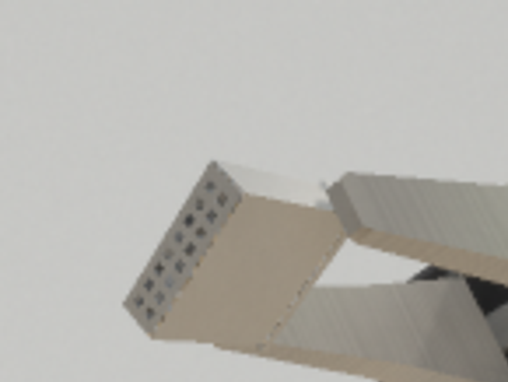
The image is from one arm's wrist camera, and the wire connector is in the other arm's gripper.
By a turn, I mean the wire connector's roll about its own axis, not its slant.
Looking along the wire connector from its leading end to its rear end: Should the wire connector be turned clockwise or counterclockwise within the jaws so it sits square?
Clockwise

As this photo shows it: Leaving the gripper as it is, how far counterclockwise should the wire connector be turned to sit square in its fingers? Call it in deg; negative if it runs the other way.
-19

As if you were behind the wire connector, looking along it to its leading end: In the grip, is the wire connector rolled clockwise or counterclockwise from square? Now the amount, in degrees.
Clockwise, 19 deg

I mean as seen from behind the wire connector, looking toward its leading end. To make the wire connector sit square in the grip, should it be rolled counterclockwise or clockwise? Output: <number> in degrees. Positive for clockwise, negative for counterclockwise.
-19
